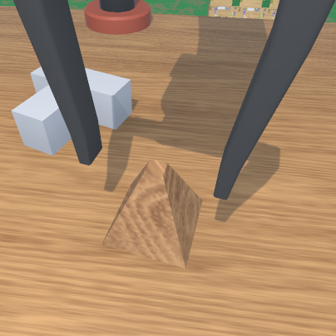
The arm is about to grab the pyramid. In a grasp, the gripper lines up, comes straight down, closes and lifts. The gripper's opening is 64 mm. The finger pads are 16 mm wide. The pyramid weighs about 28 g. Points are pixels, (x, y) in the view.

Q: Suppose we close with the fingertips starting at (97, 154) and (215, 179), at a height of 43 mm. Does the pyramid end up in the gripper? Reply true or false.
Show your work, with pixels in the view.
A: Way in: clear.
The fingers overlap it by 3 mm from their tips.
Width at the pads: 12 mm
Once gripped, the pads press on it about 25° from head-on.
Weight: about 28 g
Center of mass: (155, 207), 1 mm horizontally from the middle of where it's gripped
The pads can hold that.
Answer: true
